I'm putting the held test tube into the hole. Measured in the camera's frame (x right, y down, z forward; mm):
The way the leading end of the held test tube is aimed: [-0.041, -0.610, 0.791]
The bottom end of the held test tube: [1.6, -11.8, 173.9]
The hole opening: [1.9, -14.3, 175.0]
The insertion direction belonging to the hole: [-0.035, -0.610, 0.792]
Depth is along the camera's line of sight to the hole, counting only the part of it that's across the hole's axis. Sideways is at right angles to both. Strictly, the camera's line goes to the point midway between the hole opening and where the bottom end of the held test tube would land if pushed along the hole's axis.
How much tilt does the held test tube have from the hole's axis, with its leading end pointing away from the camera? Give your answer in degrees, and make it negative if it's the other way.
0
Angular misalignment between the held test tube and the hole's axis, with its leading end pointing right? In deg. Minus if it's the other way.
0
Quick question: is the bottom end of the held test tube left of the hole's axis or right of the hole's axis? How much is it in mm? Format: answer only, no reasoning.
0.5 mm left
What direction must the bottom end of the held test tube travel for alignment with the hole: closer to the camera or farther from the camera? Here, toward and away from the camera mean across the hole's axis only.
Closer
